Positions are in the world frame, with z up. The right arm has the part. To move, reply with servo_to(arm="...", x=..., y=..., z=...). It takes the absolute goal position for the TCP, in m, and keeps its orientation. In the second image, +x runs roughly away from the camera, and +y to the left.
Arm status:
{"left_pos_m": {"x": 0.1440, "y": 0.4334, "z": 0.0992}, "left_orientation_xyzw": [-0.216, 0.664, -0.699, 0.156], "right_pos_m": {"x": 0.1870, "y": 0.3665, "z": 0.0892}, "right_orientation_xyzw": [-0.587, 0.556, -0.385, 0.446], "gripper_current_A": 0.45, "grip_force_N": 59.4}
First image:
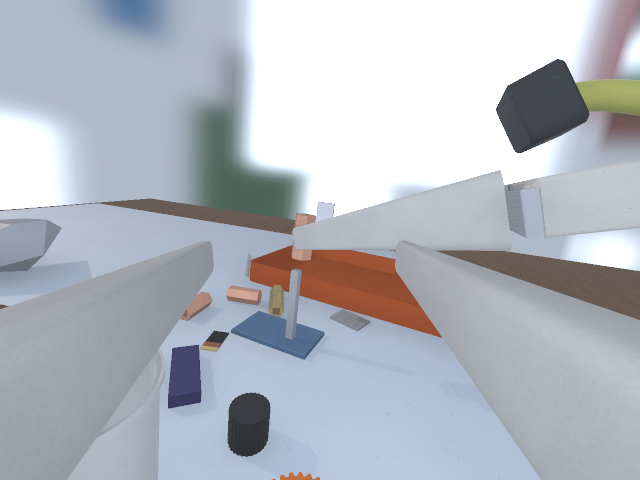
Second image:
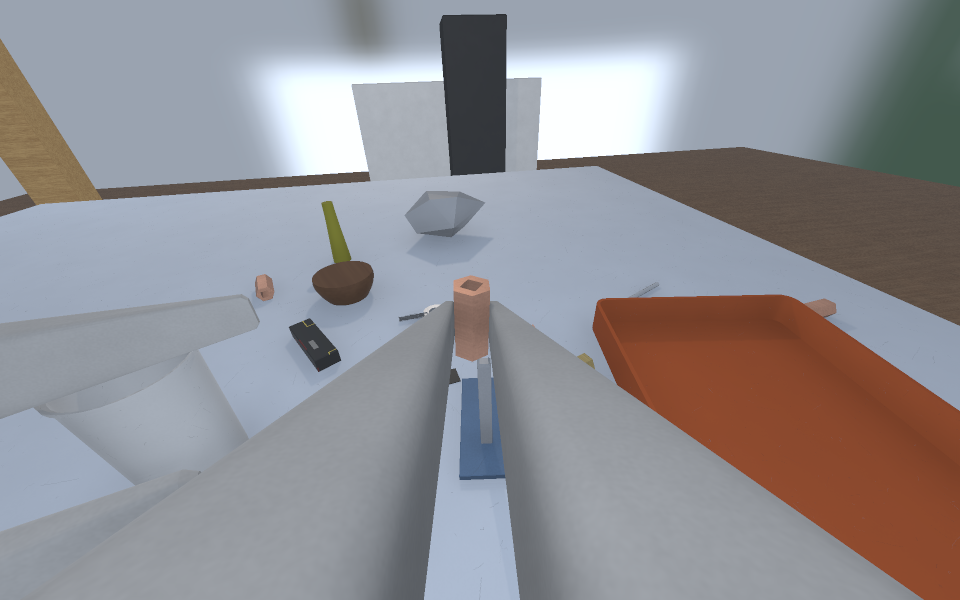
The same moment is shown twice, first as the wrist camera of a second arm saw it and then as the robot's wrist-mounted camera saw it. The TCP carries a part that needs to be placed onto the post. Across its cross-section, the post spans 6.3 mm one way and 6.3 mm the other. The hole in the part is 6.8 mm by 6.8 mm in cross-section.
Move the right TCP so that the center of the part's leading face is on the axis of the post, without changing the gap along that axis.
servo_to(arm="right", x=0.1927, y=0.3618, z=0.0892)
